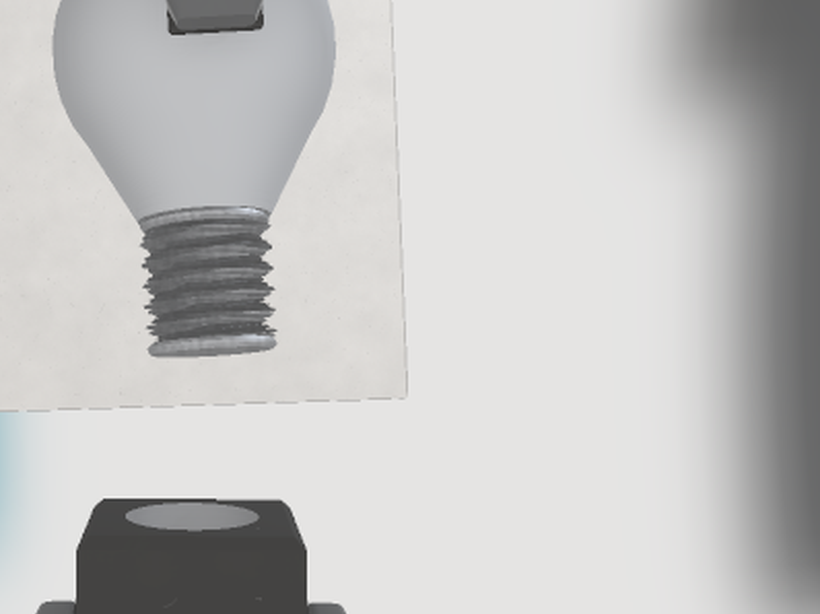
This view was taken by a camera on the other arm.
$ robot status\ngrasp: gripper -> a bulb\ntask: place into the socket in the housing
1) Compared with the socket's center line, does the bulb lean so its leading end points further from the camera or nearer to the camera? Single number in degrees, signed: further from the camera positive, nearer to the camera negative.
-8
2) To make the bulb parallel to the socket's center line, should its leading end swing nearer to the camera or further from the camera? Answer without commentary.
Further
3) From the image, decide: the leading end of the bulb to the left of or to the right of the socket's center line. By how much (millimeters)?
Right, 2.1 mm
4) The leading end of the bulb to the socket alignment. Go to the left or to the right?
Left
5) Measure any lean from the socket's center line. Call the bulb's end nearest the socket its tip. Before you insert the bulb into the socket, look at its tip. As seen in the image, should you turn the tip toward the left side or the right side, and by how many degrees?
The left side, 4 degrees
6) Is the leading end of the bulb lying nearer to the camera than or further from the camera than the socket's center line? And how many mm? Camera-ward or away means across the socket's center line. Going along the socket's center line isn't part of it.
Nearer, 11.6 mm
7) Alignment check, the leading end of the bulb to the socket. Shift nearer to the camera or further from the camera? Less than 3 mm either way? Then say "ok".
Further
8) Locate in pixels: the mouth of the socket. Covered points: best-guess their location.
x=192, y=515
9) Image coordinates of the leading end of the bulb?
x=212, y=352
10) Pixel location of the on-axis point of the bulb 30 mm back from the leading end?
x=195, y=67
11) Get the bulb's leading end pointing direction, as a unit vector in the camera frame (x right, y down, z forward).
[0.06, 1.00, -0.04]
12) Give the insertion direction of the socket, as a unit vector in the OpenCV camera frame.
[-0.01, 0.99, 0.10]
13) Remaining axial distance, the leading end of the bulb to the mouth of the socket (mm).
19.7 mm
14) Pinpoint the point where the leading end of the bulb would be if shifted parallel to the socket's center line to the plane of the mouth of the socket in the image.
x=210, y=538
